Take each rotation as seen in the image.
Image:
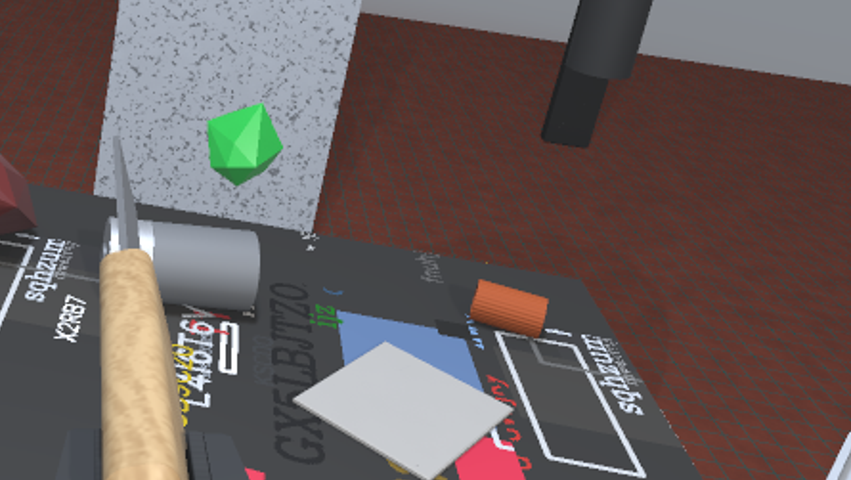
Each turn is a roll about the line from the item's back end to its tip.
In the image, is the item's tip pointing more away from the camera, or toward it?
Away
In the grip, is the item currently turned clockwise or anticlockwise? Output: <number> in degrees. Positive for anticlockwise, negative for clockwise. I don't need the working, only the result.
14
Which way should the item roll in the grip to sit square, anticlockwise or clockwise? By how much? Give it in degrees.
Clockwise, 14°
